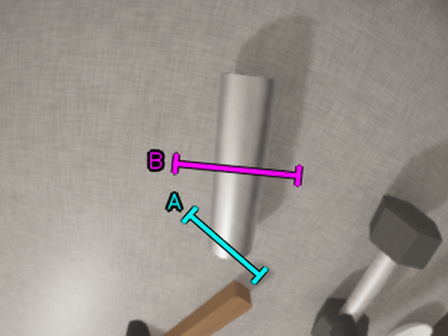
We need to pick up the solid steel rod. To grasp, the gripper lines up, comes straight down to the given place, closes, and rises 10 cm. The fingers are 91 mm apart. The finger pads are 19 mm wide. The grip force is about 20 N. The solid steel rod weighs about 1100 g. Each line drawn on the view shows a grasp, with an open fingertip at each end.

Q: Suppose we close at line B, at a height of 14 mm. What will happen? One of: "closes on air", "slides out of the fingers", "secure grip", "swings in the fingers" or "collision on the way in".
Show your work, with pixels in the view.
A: Open fingertips: [175, 163] and [298, 175]
Way in: clear.
The fingers overlap it by 23 mm from their tips.
Width at the pads: 36 mm
Once gripped, the pads press on it head-on.
Weight: about 1100 g
Center of mass: [239, 169], 0 mm horizontally from the middle of where it's gripped
The pads can hold that.
Answer: secure grip
